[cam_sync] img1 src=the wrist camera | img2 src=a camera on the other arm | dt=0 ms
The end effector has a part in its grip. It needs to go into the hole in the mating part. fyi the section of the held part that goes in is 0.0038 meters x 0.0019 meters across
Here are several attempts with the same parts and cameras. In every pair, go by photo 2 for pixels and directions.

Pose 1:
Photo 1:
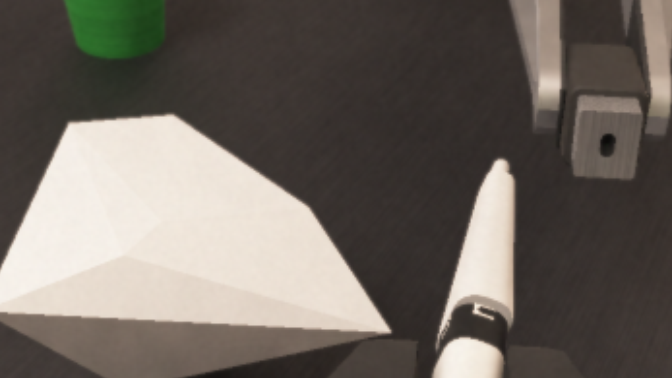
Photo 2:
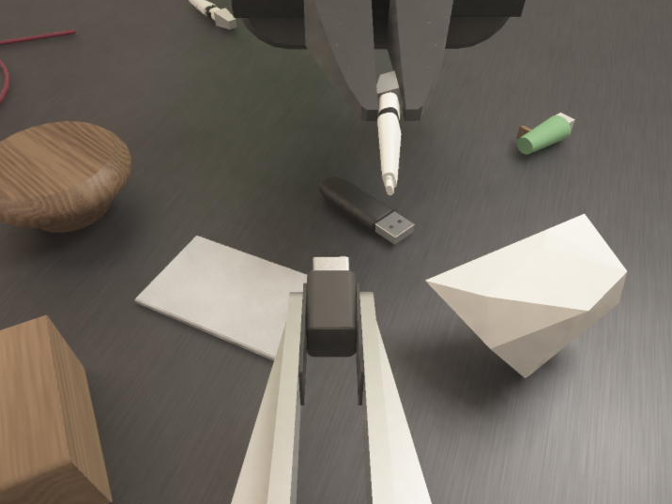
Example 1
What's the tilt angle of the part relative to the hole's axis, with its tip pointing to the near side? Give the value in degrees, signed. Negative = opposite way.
+4.5

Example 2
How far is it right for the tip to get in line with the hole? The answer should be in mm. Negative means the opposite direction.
-18.0

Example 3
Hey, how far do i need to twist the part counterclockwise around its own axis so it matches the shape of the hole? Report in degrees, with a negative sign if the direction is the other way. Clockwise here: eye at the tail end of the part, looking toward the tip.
+18.6
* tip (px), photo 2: [389, 190]
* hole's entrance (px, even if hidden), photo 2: [330, 270]
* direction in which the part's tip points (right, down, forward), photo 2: [-0.06, 0.79, -0.61]

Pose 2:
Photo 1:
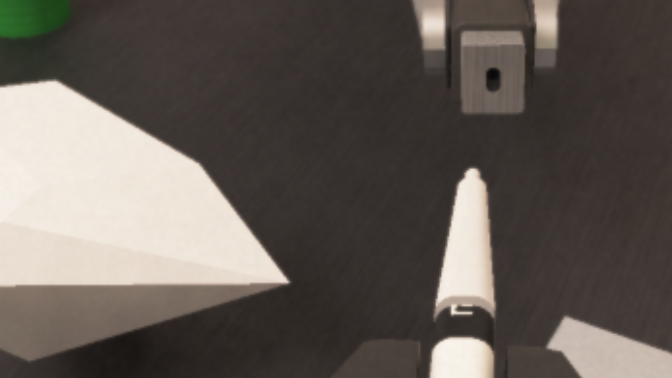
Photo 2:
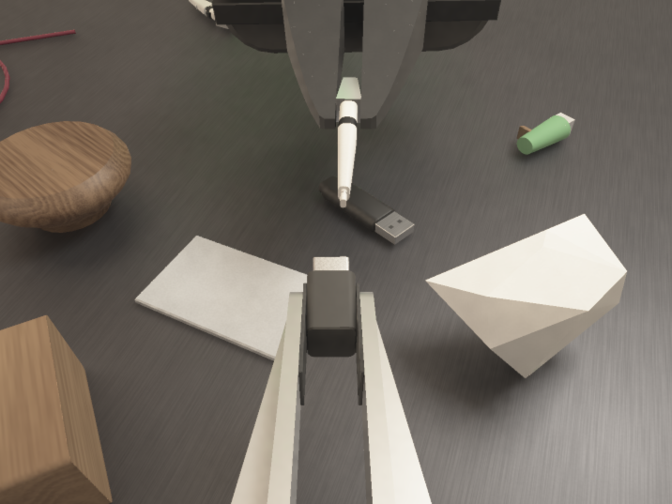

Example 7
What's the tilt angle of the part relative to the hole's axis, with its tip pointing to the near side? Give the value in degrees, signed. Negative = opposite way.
+0.1

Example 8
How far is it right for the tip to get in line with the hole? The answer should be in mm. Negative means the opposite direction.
-4.0

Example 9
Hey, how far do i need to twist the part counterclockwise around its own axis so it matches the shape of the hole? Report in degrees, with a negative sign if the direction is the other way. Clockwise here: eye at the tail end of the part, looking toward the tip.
+0.2
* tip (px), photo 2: [343, 203]
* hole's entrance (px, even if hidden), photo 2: [330, 270]
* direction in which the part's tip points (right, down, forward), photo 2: [-0.05, 0.83, -0.55]

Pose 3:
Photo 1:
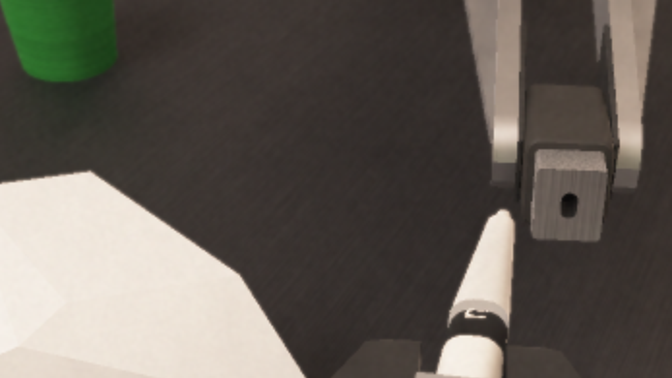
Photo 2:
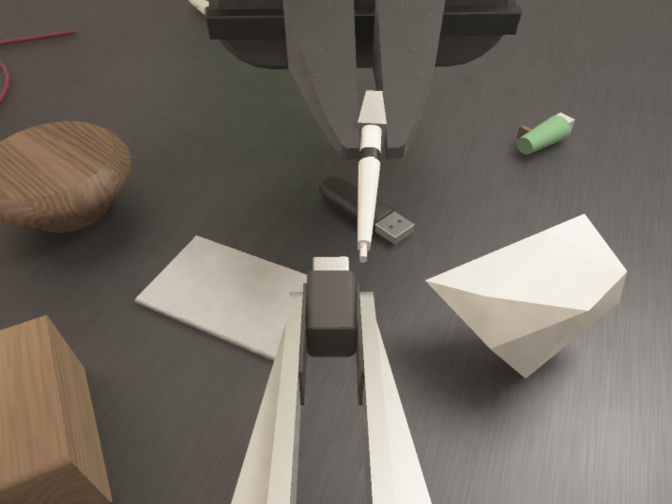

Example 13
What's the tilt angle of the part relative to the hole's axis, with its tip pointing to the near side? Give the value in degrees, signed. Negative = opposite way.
-8.6

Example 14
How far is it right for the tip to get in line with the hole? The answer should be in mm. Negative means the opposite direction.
-9.2

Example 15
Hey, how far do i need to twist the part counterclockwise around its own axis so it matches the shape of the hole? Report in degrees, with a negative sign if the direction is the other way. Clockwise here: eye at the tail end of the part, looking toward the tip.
+0.8
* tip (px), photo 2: [363, 259]
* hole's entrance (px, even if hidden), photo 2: [330, 270]
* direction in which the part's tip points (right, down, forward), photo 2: [-0.08, 0.91, -0.42]

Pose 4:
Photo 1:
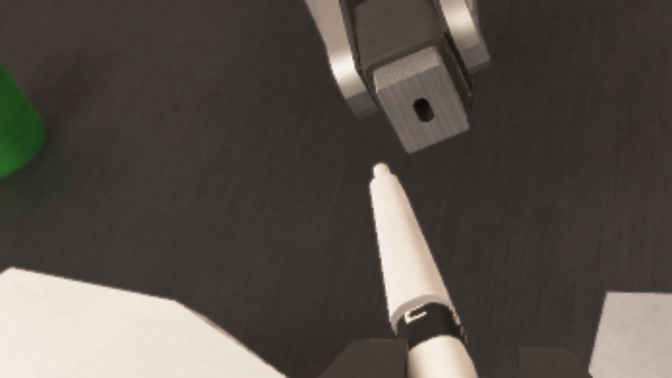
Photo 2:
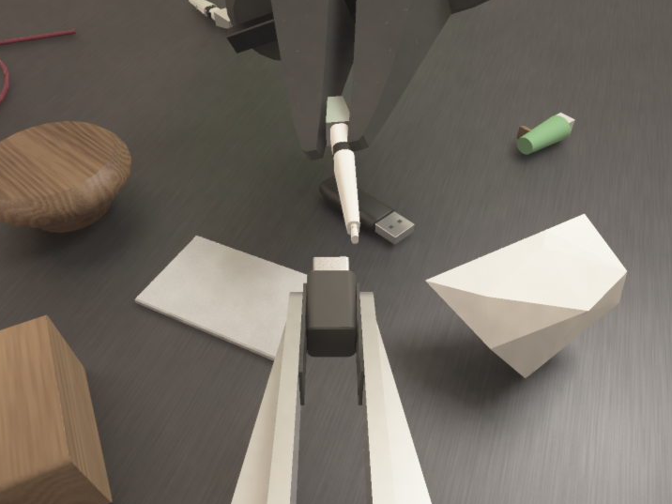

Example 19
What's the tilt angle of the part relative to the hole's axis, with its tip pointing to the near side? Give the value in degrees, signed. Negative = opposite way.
-1.7

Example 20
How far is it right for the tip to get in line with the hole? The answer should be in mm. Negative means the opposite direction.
-7.2

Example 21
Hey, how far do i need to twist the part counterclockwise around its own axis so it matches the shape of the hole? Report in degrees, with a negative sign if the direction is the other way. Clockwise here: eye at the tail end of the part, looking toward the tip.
+0.9
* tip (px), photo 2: [355, 239]
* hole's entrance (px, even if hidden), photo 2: [330, 270]
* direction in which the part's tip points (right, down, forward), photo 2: [0.09, 0.84, -0.53]
